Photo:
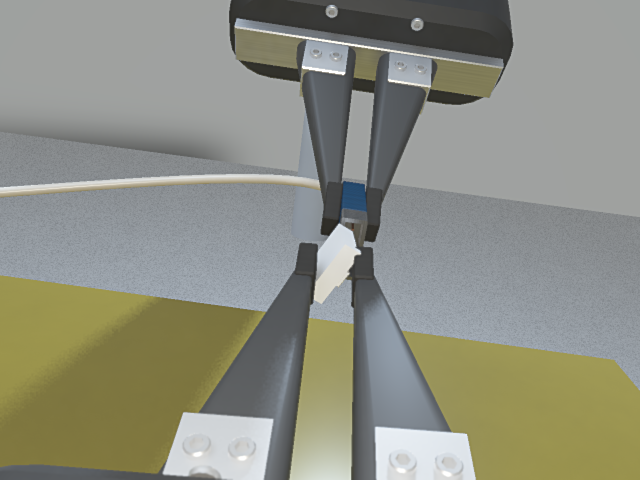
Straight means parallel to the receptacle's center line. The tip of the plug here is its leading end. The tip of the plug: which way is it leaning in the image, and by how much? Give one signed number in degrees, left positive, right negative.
6°

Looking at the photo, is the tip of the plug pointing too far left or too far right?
It's pointing too far left.

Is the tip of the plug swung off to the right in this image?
No.

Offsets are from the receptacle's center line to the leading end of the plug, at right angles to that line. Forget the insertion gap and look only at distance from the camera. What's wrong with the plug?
Too close to the camera.

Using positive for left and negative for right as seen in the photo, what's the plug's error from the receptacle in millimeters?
+6.4 mm

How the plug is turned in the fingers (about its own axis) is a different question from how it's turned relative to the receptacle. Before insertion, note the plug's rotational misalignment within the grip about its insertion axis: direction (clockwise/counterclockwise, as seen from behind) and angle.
Clockwise, 32°

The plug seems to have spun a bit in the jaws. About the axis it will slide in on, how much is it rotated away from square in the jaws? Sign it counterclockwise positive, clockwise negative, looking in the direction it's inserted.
-32°

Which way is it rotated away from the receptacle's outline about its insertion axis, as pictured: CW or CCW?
CW

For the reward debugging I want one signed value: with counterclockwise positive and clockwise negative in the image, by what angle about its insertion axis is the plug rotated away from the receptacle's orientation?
-27°

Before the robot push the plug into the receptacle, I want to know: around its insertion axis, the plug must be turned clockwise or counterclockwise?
Counterclockwise
